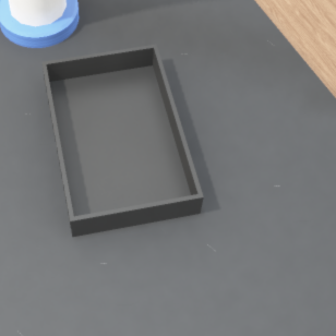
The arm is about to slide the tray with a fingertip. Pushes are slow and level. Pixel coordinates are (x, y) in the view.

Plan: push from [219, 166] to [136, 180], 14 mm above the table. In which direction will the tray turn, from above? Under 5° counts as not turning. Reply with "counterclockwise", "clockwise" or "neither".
clockwise
